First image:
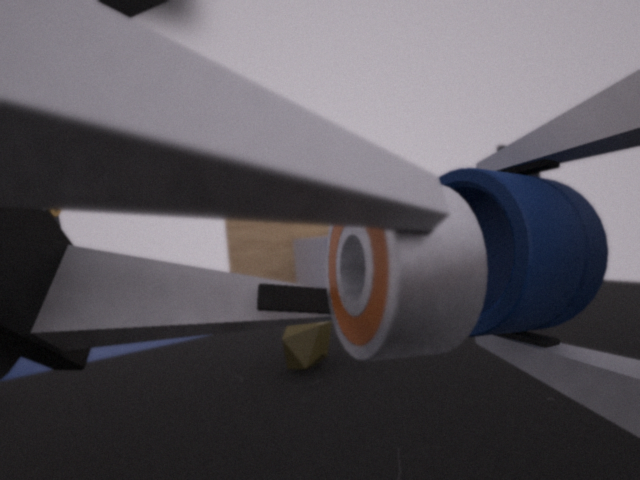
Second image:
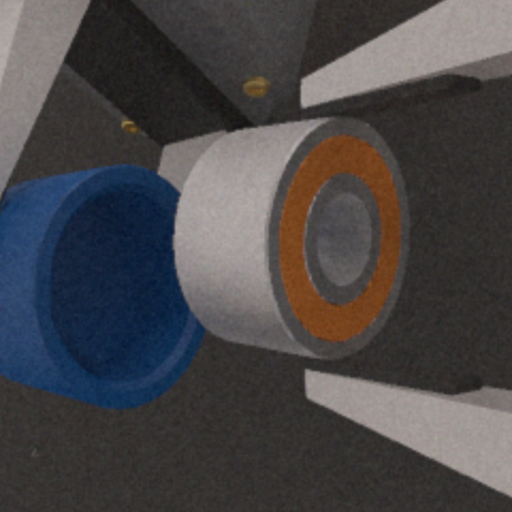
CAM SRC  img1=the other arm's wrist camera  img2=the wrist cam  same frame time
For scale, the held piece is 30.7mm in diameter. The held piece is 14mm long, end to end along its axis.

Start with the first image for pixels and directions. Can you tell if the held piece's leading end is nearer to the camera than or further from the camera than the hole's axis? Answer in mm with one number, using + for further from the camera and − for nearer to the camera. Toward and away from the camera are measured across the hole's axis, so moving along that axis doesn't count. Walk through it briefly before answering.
The first image: leading end at (420, 267), hole at (449, 252)
The second image: leading end at (250, 237), hole at (132, 287)
Let g be the gap along the axis, d the offset away from the first image's camera, and s the offset downward in the first image
s ≈ 3.2 mm
In the first image it looks 4.9 mm out along the axis: 0.73 g + 0.68 d - 0.02 s = 4.9
In the second image it looks 16.3 mm out along the axis: 0.7 g - 0.28 d + 0.66 s = 16.3
Solving: g = 16.2 mm, d = -10.1 mm
=> -10.1
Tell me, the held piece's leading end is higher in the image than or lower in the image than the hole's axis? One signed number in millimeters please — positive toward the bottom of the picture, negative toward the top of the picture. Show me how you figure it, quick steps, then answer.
Leading end at (420, 267), hole at (449, 252)
Gap along the axis ≈ 16.3 mm
Pushed straight in, it lands at (486, 267)
Its miss has a component of 14.5 px toward the bottom of the picture
Scale that way ≈ 4.51 px/mm
Offset = 14.5 / 4.51 = 3.2 mm
=> 3.2
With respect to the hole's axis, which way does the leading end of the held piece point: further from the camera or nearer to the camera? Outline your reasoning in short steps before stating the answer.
If it were straight, the held piece would be seen about 52° from end-on
It's seen about 55° from end-on
Its rear end leans 55 - 52 = 3° further from the camera, so its leading end points nearer to the camera
=> Nearer
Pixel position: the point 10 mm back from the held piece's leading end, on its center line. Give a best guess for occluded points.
(372, 267)
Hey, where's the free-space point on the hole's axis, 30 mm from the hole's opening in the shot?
(332, 250)
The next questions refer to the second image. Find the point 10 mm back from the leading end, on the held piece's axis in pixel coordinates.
(315, 238)
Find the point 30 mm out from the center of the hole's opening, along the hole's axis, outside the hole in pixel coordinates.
(310, 296)
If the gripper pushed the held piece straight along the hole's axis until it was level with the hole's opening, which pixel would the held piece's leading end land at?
(164, 239)
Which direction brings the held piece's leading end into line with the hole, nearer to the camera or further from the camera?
Nearer
